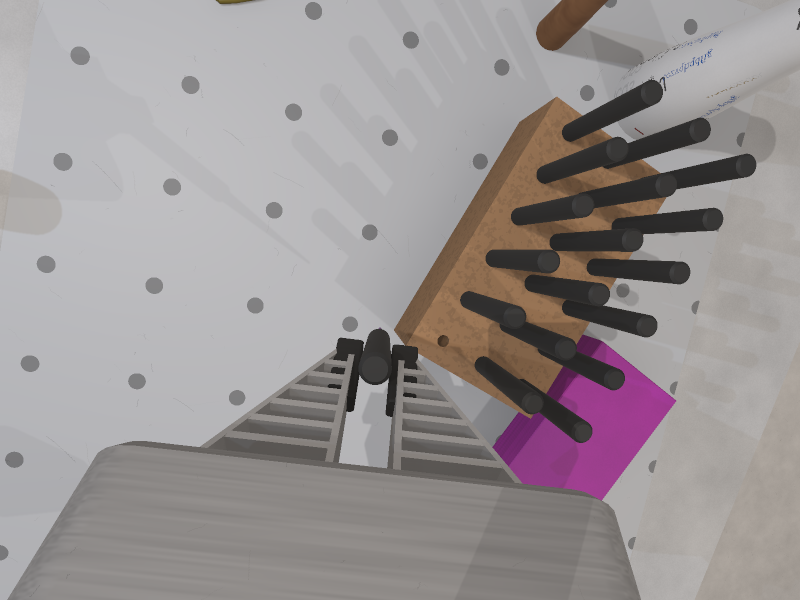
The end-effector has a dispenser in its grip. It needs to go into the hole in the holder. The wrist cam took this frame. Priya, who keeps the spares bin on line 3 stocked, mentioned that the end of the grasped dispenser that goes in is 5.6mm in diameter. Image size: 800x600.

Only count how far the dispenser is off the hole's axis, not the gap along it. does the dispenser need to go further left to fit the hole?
no
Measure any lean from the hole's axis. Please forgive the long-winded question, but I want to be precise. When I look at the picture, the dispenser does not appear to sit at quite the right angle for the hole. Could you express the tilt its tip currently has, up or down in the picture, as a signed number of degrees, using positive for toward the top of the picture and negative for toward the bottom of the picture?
-4°
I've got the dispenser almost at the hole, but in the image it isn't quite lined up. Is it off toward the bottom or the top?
top
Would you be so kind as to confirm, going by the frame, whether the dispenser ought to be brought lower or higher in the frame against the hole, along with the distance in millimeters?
Lower, 7.2 mm
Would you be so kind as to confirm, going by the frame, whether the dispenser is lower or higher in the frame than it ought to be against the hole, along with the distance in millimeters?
Higher, 7.2 mm
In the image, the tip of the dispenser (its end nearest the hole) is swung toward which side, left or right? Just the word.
right
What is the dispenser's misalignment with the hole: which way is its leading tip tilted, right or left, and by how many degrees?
Right, 6 degrees
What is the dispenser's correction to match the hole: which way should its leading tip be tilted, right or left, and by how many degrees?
Left, 6 degrees
